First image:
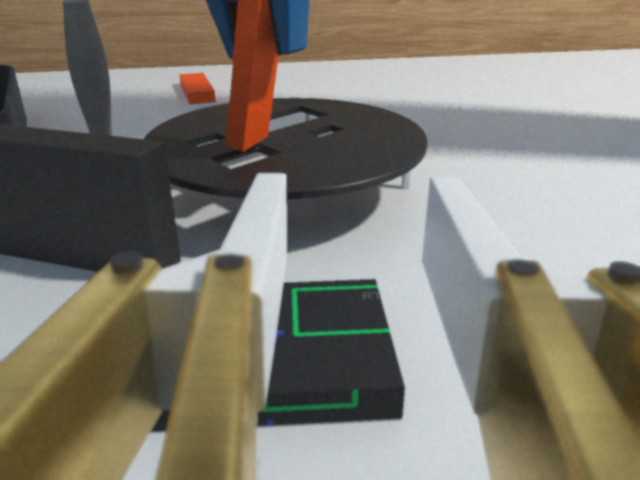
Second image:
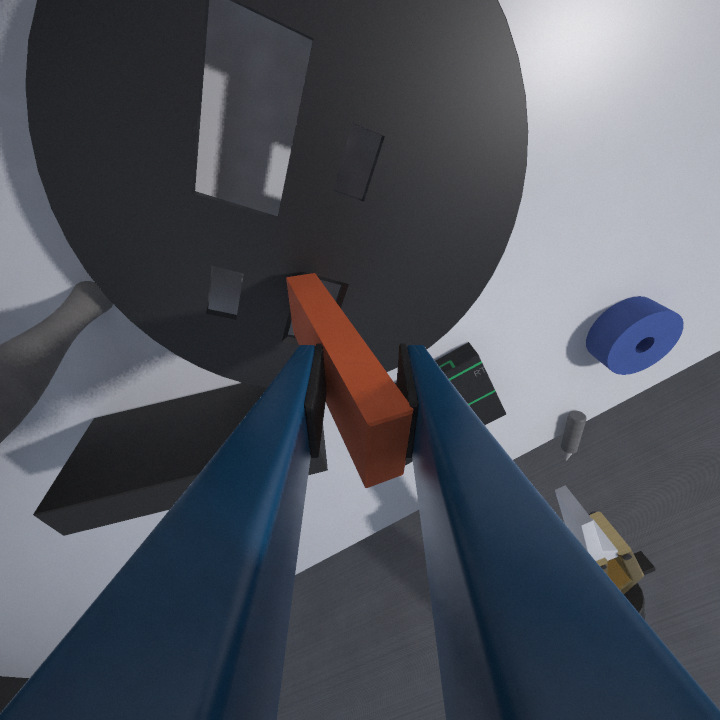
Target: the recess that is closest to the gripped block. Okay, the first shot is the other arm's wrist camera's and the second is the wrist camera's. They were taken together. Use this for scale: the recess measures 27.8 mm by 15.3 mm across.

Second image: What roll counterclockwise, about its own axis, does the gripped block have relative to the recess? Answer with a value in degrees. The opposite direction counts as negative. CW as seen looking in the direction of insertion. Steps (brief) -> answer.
Across its tip, its midline runs from [291, 305] to [315, 301]
Matched to the recess, that would run from [291, 301] to [315, 304]
So it's rolled about 19° counterclockwise
Answer: 19

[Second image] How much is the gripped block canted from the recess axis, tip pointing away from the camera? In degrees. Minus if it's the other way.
-2

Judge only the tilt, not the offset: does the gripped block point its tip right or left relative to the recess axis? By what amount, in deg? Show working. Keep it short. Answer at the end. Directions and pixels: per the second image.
Tip at [303, 303]
50 mm back along its center line: [351, 387]
If it were straight, that would be at [309, 390]
The difference has a component of 42.5 px right
At about 3.78 px/mm, that's 42.5 / 3.78 = 11.2 mm
Its tail end leans asin(11.2 / 50) = 13° that way, so its tip points left
Answer: left, 13°

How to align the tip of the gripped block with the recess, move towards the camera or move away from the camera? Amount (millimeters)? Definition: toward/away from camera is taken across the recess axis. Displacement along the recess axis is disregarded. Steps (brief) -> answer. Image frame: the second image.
The second image: tip at [303, 303], recess at [314, 314]
The first image: tip at [247, 141], recess at [245, 155]
Let g be the gap along the axis, d the offset away from the second image's camera, and s the offset to the right in the second image
s ≈ -3.7 mm
In the second image it looks -4.4 mm out along the axis: 0.47 g + 0.88 d + 0.02 s = -4.4
In the first image it looks 7.0 mm out along the axis: 0.94 g - 0.28 d - 0.2 s = 7.0
Solving: g = 4.5 mm, d = -7.3 mm
Answer: away, 7.3 mm
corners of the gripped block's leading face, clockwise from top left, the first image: [226, 145], [251, 130], [266, 137], [242, 151]
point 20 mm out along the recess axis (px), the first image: [242, 115]
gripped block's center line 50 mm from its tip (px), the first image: [258, 43]
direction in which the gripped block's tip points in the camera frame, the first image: [-0.17, 0.79, 0.59]
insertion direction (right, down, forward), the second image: [-0.16, -0.58, 0.79]
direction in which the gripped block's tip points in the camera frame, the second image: [-0.38, -0.58, 0.72]
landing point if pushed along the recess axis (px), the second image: [302, 298]
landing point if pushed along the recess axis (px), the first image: [247, 149]

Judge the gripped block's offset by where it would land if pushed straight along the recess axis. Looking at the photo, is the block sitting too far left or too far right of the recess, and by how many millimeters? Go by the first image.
Too far right, 1.2 mm

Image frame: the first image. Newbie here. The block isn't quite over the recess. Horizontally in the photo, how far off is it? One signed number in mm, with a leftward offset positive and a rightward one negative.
-1.2 mm
